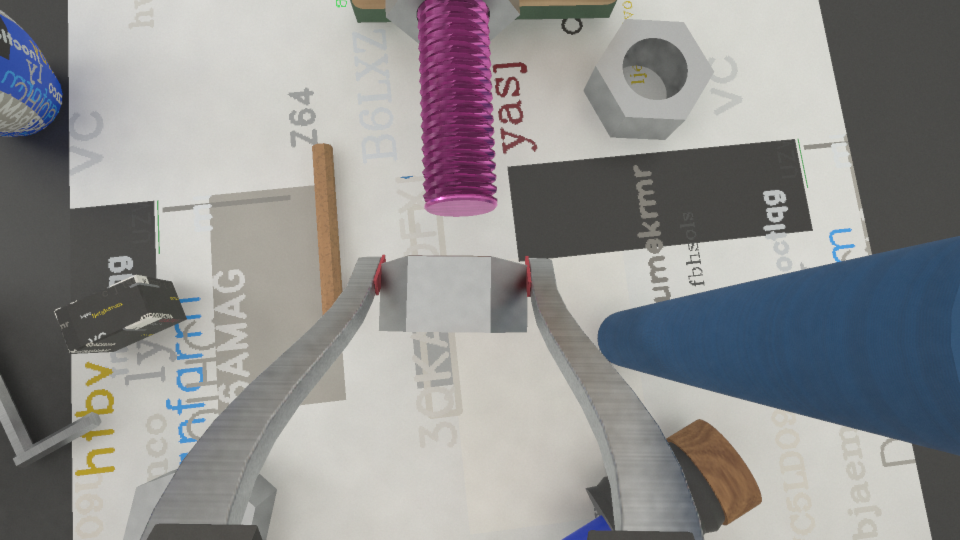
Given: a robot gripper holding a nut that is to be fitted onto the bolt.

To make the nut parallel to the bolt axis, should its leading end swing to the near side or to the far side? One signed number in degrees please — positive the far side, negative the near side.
1
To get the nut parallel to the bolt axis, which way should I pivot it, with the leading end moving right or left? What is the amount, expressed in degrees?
3 deg left
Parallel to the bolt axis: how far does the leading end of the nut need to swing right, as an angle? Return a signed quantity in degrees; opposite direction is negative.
-3
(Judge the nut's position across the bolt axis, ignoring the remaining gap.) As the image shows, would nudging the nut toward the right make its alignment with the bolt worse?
No
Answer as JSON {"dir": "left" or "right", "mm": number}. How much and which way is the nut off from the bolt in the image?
{"dir": "left", "mm": 2.8}
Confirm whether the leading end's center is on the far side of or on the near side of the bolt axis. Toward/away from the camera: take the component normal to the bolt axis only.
near side
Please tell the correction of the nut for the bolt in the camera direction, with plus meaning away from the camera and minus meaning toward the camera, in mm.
+3.4 mm
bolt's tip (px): x=461, y=209
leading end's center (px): x=454, y=264
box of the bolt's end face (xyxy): [426, 200, 495, 216]
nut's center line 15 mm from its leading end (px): x=453, y=313
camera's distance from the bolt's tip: 16.7 cm
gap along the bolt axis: 17.8 mm
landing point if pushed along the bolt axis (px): x=451, y=206
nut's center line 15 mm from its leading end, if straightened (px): x=455, y=313
